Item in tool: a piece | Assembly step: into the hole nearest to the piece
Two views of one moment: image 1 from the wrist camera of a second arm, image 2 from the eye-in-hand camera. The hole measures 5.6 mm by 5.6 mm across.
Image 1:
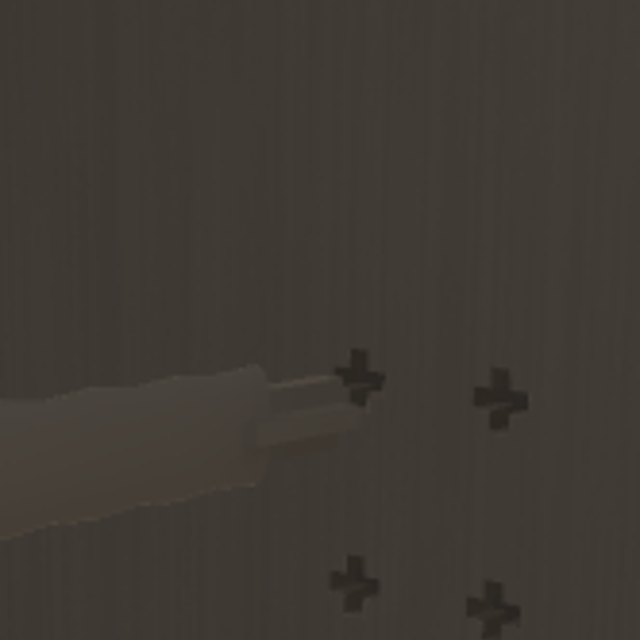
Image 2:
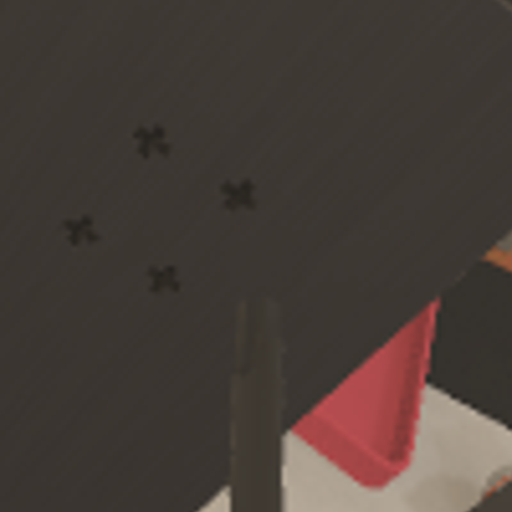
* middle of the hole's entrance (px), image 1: [499, 401]
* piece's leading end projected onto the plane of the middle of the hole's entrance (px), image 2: [264, 190]
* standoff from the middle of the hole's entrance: 27.8 mm
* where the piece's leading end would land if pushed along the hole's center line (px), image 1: [523, 369]
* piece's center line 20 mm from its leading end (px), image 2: [256, 423]
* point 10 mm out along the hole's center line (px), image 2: [235, 236]
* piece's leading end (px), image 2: [259, 312]
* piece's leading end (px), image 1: [332, 411]
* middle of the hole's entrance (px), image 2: [238, 196]

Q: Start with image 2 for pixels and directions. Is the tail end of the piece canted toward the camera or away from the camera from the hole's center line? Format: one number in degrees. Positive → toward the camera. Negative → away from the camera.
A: 1
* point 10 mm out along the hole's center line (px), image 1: [436, 416]

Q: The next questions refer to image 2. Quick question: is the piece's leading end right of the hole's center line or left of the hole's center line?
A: right

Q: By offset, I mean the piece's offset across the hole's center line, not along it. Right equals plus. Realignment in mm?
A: -3.5 mm

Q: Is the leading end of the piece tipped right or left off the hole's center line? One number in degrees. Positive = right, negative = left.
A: -1
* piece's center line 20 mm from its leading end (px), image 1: [159, 442]

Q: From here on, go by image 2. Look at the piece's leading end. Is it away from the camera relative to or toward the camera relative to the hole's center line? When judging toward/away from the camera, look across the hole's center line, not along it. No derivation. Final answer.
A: toward
